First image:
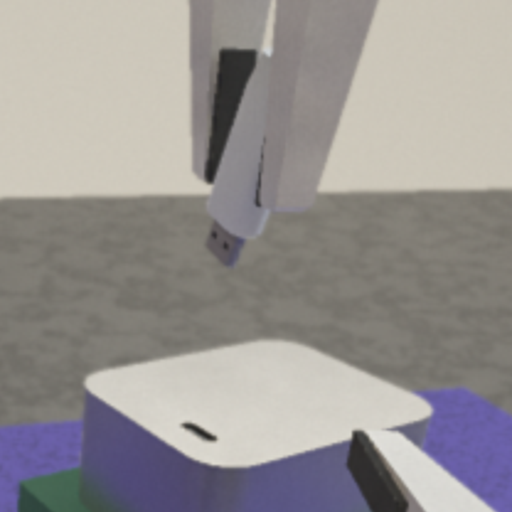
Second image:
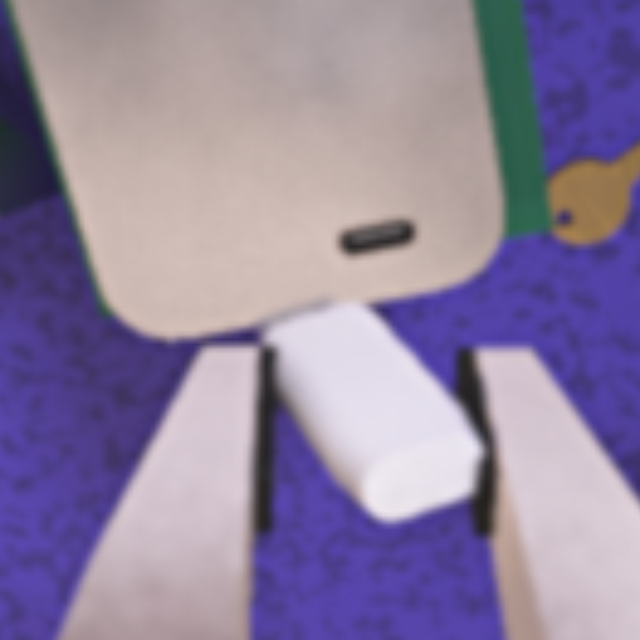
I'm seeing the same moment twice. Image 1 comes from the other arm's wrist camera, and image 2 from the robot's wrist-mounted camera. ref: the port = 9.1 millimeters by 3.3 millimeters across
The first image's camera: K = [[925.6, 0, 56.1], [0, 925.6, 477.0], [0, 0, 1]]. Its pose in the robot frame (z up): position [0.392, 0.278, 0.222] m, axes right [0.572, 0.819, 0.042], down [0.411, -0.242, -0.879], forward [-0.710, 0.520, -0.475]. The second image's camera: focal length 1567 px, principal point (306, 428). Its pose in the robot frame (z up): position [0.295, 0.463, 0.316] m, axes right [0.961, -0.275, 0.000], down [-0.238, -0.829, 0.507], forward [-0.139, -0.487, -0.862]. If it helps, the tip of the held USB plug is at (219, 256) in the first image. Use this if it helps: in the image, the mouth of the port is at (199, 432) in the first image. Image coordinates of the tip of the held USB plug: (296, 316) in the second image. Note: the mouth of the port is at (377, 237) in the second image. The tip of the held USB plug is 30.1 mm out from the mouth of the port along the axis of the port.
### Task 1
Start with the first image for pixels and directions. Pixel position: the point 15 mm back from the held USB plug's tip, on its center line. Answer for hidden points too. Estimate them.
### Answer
(247, 178)
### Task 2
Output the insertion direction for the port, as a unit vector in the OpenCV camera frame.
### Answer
[-0.04, 0.88, 0.48]
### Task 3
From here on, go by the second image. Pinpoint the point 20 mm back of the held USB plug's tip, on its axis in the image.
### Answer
(364, 401)
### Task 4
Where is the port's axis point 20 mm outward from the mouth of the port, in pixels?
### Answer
(385, 314)
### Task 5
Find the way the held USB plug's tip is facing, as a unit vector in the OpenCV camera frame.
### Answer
[-0.30, -0.43, 0.85]
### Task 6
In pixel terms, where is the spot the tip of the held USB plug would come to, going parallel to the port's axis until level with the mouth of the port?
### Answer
(297, 198)
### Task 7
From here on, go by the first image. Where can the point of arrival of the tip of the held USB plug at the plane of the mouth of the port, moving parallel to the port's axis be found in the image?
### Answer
(200, 409)
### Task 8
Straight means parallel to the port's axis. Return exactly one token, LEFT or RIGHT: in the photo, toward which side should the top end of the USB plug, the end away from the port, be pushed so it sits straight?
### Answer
LEFT
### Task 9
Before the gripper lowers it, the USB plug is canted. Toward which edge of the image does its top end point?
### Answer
Right
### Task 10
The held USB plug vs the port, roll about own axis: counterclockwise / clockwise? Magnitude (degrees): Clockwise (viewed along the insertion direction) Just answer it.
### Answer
1 degree clockwise
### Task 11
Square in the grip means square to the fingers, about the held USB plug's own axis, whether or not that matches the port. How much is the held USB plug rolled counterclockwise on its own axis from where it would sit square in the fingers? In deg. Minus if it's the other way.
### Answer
12
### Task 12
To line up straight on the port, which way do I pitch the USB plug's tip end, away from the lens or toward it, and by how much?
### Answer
Toward the lens, 13°
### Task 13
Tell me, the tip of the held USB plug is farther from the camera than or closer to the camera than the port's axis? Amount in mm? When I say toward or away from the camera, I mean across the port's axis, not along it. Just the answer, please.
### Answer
10.3 mm farther
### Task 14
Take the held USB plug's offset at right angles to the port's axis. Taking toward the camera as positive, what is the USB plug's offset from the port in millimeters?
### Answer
-10.3 mm
